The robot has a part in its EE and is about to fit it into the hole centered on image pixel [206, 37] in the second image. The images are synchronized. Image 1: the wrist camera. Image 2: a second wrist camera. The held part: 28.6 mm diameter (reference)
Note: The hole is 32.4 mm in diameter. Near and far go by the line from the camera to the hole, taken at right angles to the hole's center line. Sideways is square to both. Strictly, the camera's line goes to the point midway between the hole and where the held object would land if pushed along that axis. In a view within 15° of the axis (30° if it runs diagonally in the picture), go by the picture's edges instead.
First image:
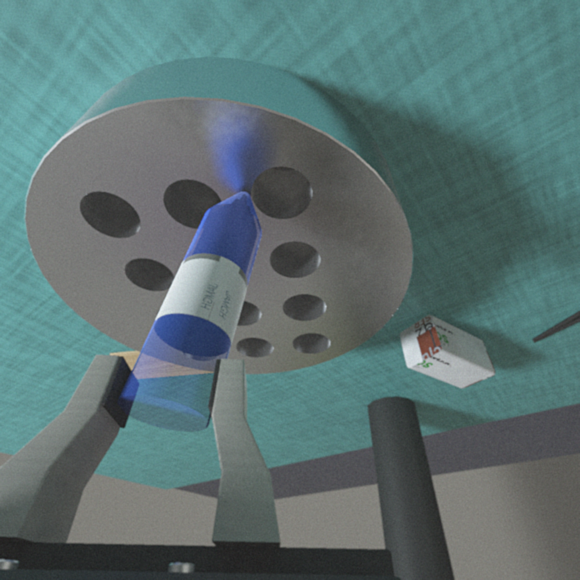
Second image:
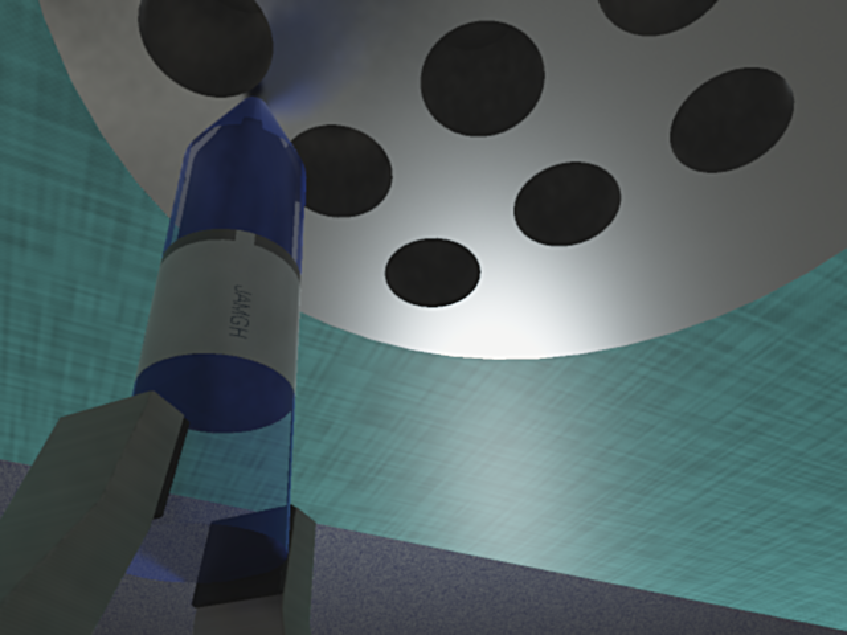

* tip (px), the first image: (244, 197)
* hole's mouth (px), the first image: (281, 194)
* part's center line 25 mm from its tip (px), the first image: (233, 227)
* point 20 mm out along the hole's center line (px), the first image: (280, 217)
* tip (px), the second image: (254, 108)
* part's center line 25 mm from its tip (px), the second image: (245, 171)
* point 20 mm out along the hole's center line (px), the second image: (187, 77)
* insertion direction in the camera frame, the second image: [0.00, -0.73, 0.68]
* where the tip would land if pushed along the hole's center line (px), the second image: (255, 103)
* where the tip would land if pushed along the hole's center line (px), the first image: (244, 194)

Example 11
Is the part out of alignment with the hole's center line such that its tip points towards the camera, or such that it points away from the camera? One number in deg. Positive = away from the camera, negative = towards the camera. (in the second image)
-3

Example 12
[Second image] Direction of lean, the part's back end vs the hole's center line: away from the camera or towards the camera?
away

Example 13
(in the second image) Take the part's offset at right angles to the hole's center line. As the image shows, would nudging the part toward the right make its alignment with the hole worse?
Yes

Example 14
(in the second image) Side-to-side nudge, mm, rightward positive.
-16.5 mm

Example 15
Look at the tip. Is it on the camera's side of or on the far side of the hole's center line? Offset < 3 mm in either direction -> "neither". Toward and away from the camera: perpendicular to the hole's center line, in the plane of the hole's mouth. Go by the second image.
far side

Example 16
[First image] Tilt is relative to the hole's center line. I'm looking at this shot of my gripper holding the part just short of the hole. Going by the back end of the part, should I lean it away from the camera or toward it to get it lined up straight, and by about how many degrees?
Toward the camera, 2°

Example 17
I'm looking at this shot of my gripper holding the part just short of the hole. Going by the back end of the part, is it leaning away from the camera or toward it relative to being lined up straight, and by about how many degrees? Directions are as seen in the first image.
Away from the camera, 2°
